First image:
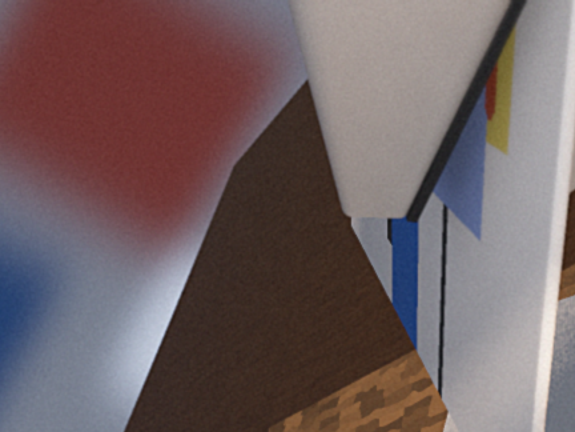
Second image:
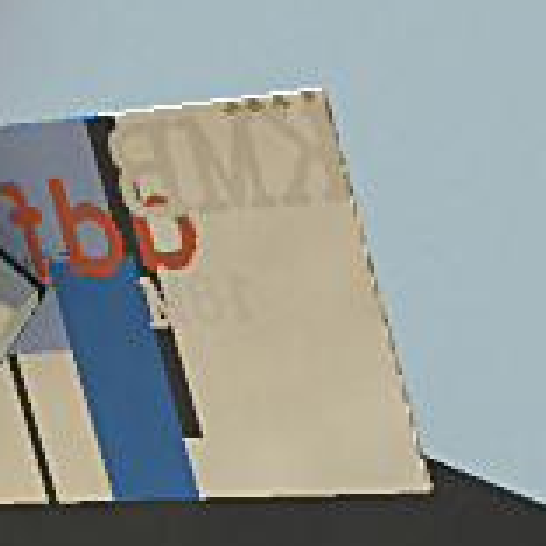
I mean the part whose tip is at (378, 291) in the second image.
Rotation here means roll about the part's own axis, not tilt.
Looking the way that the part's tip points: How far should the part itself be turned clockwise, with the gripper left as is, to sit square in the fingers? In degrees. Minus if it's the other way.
7
